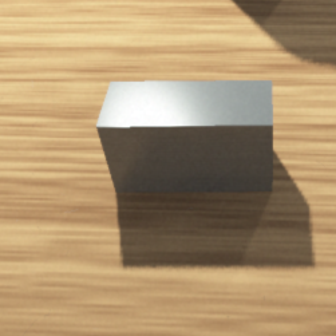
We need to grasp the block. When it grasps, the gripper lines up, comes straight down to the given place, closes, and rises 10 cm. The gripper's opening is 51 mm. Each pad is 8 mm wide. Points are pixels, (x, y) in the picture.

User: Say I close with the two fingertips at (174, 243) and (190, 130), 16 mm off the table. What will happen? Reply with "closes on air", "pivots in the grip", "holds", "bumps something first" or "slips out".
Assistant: bumps something first
